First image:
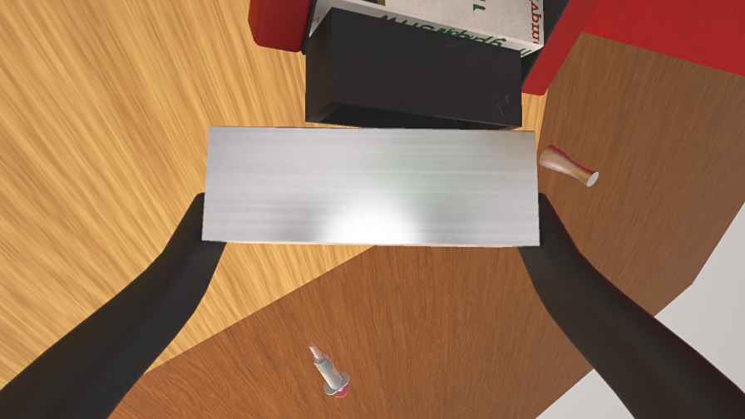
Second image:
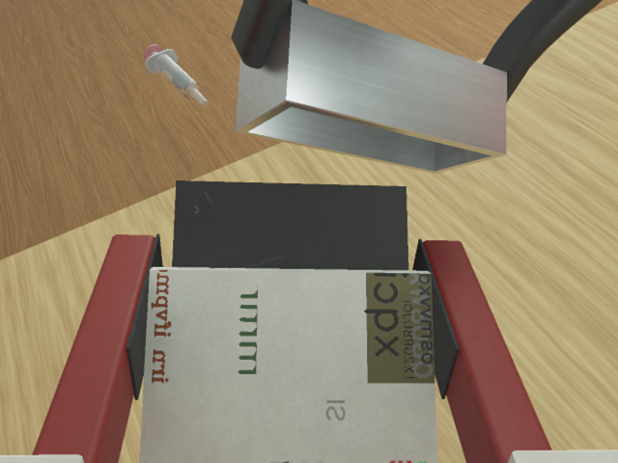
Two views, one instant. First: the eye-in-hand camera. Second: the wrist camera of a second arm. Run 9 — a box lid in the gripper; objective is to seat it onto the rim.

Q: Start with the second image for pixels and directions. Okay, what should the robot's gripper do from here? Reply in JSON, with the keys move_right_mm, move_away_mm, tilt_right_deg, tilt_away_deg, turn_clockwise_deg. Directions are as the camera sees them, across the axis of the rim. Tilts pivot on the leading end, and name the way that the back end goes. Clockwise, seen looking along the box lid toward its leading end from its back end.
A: {"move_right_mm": -19.7, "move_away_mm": 10.2, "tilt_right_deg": -3, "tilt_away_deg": 3, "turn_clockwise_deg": 25}
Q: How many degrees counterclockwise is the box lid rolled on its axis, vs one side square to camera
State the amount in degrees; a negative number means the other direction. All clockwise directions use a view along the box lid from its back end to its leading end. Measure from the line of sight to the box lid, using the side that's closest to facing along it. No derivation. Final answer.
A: 35
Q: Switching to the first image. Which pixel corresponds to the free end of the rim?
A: [416, 124]
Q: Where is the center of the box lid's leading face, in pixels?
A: [372, 145]
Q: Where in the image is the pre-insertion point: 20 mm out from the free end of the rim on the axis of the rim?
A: [416, 202]
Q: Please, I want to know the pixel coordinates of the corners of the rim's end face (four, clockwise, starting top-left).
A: [305, 121], [331, 101], [522, 126], [474, 139]
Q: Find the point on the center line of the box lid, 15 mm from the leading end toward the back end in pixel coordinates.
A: [371, 217]
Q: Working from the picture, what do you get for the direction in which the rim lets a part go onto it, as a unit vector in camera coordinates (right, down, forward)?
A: [0.00, -1.00, 0.05]
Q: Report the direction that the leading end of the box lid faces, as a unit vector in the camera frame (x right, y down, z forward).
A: [0.02, -0.99, 0.12]
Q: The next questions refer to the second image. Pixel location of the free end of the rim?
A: [290, 193]
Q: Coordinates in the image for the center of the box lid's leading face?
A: [374, 144]
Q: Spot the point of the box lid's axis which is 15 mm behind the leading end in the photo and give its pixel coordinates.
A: [376, 82]
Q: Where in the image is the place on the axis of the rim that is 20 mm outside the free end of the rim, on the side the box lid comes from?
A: [291, 116]
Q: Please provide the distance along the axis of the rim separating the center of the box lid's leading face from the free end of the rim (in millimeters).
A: 8.9
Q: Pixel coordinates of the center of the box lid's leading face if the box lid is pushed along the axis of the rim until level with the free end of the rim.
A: [374, 181]
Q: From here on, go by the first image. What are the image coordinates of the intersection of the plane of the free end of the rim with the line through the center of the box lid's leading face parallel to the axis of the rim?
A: [372, 102]
